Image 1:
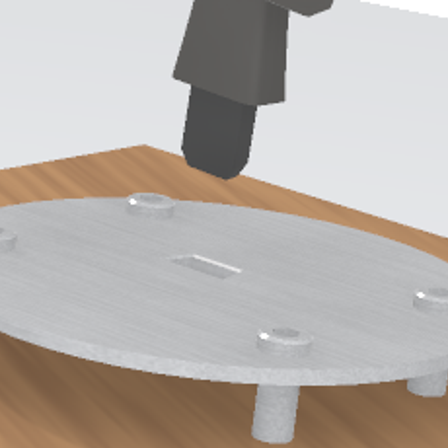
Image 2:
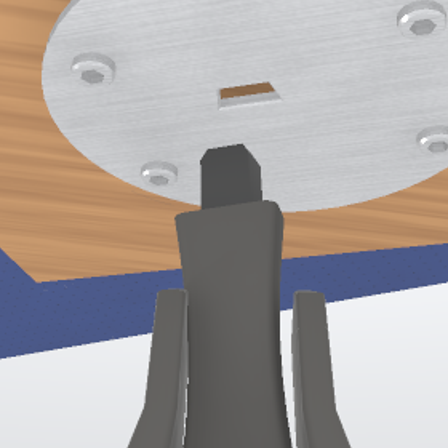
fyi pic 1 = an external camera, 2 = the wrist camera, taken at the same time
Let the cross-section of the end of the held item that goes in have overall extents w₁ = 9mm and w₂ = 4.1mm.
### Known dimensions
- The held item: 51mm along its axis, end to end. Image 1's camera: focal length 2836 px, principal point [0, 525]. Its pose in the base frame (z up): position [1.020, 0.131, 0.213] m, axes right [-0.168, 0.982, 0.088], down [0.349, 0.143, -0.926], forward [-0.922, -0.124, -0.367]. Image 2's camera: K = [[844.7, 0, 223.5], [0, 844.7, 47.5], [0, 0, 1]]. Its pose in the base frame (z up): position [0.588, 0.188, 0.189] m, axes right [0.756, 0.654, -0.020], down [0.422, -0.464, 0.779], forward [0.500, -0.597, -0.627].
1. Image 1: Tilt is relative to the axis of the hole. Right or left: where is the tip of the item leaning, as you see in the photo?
left

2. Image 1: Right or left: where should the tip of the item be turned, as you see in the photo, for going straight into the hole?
right

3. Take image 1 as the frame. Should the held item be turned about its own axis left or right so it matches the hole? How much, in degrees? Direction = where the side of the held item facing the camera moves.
0.7 degrees right

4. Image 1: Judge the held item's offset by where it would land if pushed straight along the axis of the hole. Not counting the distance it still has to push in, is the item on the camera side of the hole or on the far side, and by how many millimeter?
On the far side, 3.6 mm.

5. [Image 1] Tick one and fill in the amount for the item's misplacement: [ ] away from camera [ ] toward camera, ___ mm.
Away from camera, 3.6 mm
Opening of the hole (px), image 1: [204, 265]
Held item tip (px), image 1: [214, 171]
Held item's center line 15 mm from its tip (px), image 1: [232, 59]
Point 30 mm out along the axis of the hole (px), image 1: [231, 38]
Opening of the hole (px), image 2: [247, 96]
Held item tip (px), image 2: [227, 151]
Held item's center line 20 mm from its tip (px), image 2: [231, 278]
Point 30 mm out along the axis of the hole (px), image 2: [246, 274]
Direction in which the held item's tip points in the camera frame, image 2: [-0.03, -0.77, 0.64]
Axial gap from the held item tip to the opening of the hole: 11.7 mm
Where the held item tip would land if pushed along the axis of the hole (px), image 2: [228, 88]
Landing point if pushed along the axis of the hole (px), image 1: [204, 257]
